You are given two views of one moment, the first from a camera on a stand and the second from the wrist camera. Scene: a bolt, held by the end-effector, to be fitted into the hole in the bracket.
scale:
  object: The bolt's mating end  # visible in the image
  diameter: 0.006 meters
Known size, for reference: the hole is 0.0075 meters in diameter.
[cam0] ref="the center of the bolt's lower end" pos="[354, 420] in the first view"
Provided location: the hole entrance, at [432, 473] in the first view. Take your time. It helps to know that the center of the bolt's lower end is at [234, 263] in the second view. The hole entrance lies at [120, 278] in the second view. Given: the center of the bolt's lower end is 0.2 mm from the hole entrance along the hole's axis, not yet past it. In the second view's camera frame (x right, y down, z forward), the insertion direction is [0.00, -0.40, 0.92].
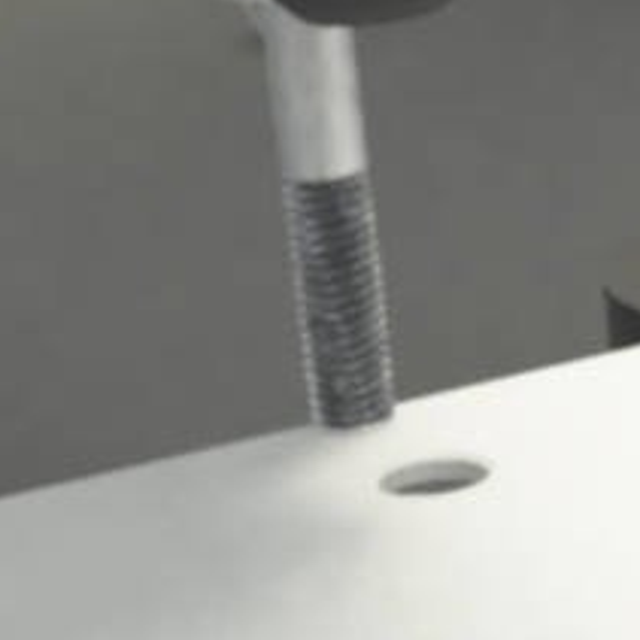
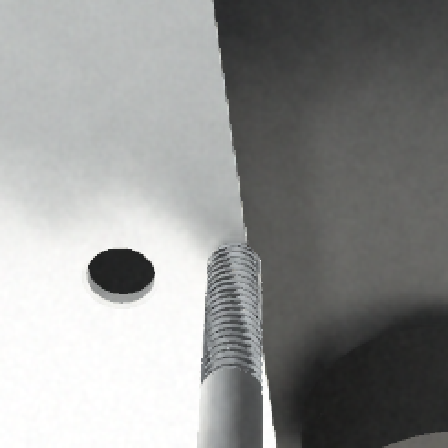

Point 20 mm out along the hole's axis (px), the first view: [399, 184]
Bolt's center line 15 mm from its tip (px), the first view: [329, 214]
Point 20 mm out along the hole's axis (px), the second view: [101, 420]
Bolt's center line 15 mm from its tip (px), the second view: [232, 365]
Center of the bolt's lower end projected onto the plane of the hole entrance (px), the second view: [234, 262]
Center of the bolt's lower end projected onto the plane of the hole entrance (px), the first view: [355, 423]
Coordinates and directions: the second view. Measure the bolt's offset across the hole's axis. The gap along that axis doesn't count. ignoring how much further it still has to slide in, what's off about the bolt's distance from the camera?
it's too close
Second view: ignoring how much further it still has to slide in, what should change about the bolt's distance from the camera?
make it farther
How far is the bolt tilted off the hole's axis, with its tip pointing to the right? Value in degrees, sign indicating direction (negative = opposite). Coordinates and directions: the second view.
1
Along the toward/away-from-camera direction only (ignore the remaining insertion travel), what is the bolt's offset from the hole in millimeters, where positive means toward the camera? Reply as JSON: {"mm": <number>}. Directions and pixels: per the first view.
{"mm": -11.6}
